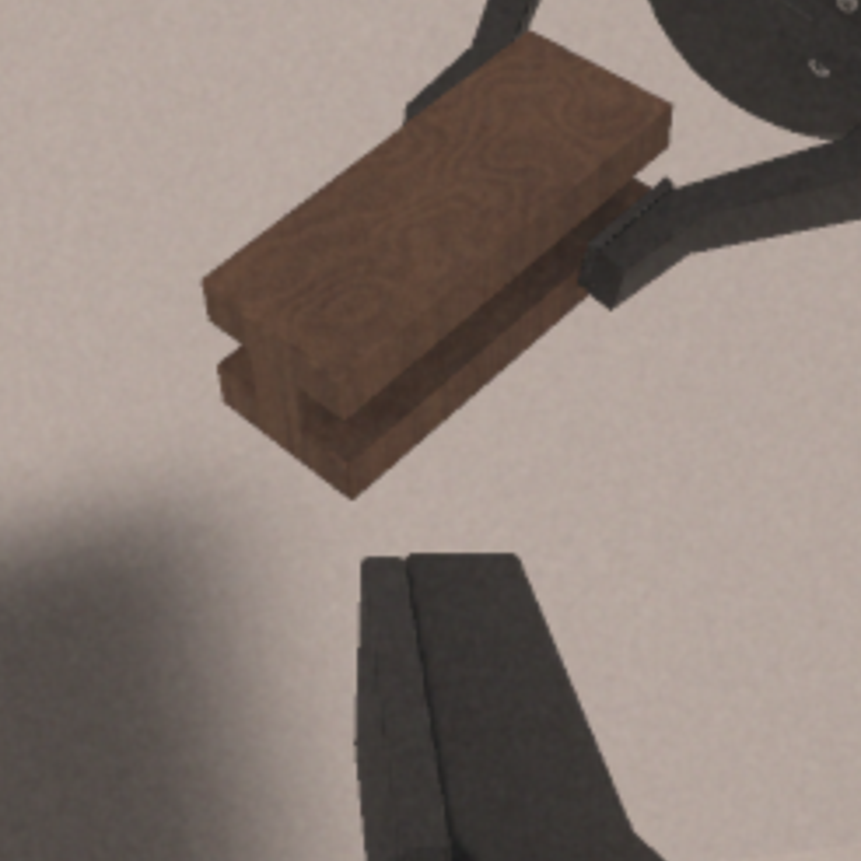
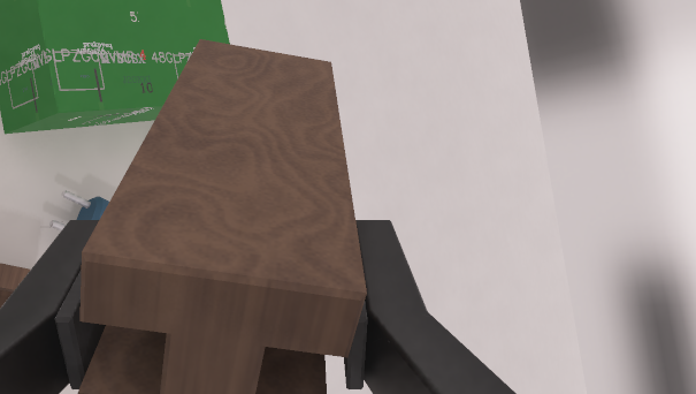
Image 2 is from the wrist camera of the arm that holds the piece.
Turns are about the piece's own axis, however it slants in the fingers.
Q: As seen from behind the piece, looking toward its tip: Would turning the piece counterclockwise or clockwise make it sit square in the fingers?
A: Counterclockwise

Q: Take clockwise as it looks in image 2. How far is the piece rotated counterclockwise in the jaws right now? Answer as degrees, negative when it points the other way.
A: -10

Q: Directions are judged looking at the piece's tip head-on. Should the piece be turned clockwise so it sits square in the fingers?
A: Yes

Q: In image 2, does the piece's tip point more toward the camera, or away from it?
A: Away

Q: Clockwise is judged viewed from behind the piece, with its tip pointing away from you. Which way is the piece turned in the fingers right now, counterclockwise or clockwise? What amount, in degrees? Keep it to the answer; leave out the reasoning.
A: 10° clockwise
